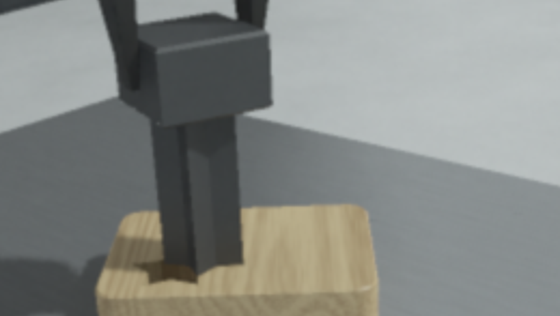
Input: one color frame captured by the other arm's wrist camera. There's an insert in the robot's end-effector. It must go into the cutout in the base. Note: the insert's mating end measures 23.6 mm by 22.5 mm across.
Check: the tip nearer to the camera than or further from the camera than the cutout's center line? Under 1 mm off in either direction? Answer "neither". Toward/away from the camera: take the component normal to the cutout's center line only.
further

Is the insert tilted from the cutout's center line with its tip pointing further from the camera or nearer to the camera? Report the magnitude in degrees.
0 degrees

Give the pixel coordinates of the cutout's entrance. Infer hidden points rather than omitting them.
[173, 268]

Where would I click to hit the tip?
[206, 258]

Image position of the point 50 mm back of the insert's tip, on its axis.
[193, 89]

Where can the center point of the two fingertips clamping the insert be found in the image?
[192, 77]

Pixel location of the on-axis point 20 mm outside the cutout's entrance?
[167, 203]

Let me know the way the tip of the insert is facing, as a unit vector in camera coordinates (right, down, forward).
[0.06, 0.88, 0.47]

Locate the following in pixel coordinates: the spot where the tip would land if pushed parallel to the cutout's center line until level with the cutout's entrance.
[206, 259]

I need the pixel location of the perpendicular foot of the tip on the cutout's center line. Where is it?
[173, 268]

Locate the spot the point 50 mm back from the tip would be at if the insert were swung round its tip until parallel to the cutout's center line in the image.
[193, 89]
